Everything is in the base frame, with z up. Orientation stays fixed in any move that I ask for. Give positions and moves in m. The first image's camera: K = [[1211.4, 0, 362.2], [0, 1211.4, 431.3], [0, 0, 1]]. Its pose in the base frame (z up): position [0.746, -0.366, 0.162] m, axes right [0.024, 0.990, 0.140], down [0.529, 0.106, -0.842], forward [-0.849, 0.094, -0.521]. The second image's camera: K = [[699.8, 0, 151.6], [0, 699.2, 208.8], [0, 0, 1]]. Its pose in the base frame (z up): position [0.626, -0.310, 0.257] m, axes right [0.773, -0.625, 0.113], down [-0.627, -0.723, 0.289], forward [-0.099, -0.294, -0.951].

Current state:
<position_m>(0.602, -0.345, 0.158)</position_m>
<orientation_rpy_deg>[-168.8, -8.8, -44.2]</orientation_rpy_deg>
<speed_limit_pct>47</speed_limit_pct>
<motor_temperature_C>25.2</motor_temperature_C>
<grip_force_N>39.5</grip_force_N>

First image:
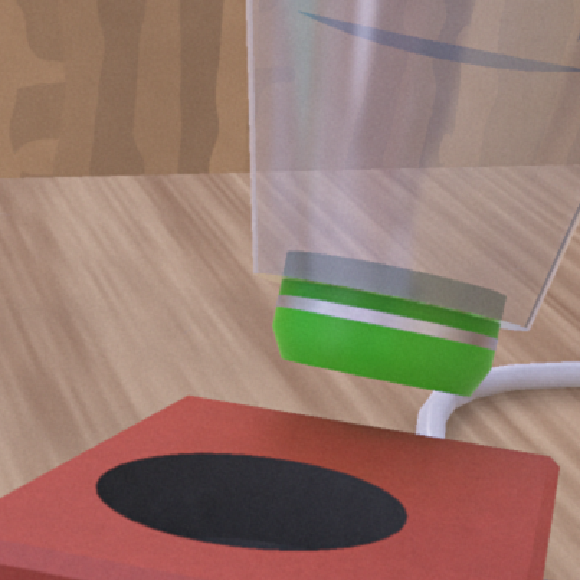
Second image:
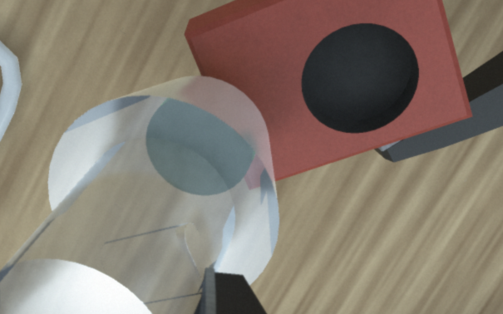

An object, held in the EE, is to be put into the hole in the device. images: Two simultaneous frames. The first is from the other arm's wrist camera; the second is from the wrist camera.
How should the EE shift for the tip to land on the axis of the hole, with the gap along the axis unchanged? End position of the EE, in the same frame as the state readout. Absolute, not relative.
(0.633, -0.357, 0.168)
